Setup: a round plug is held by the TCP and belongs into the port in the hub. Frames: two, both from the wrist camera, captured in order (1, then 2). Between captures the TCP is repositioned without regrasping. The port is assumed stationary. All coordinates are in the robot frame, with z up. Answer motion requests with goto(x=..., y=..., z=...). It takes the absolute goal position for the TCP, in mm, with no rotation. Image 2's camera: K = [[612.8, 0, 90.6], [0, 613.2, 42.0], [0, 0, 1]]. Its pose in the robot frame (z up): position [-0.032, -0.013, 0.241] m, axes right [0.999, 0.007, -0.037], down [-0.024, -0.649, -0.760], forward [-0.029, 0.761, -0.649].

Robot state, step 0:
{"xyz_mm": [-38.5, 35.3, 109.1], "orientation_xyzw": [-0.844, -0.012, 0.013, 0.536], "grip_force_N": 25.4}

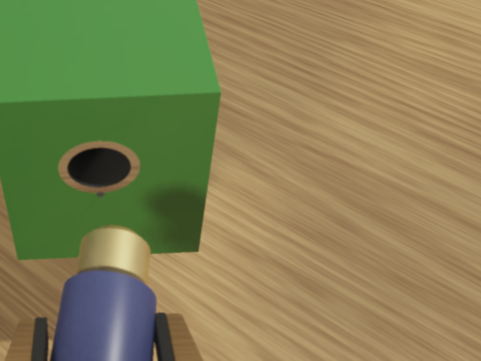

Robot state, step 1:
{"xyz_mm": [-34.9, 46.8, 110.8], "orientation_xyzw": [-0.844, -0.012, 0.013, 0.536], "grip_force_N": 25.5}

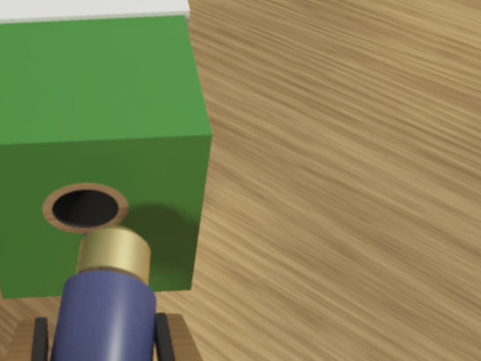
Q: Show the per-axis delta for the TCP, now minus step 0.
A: [3.6, 11.5, 1.7]
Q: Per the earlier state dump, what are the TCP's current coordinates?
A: [-34.9, 46.8, 110.8]
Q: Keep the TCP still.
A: goto(x=-34.9, y=46.8, z=110.8)
